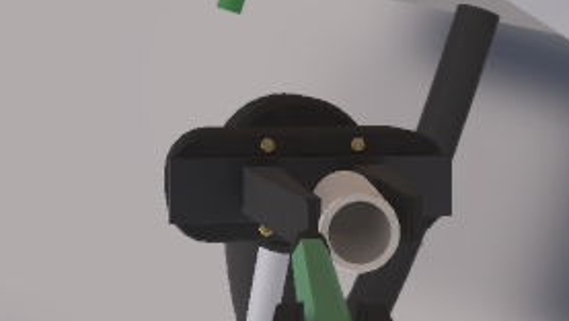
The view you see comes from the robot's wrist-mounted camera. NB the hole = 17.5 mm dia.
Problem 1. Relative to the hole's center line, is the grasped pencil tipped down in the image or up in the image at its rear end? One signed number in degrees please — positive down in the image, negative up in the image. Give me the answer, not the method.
0
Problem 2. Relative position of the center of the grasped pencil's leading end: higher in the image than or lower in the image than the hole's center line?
lower
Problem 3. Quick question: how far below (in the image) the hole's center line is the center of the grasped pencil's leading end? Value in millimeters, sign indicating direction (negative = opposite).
3
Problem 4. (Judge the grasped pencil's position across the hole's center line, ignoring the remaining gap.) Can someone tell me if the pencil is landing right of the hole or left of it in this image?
It's landing left of it.
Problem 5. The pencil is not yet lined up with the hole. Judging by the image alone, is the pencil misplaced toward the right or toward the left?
Toward the left
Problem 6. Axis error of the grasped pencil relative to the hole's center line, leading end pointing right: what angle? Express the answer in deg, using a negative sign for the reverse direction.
0
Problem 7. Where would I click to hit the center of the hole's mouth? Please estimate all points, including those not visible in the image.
(359, 232)
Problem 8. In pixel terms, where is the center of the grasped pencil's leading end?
(309, 246)
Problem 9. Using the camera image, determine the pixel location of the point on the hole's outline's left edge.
(328, 233)
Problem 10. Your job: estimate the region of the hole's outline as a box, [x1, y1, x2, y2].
[328, 201, 391, 263]
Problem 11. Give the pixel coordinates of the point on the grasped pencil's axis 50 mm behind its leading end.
(320, 297)
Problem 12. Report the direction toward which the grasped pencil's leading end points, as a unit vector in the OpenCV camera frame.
[-0.06, -0.03, 1.00]
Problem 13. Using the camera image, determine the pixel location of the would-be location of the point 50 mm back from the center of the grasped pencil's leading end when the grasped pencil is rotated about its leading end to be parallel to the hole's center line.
(320, 297)
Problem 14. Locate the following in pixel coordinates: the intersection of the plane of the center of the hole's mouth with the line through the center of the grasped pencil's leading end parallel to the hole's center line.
(308, 245)
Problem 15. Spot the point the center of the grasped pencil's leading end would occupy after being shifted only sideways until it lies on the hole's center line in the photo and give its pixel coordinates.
(360, 234)
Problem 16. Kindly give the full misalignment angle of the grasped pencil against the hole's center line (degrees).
0°
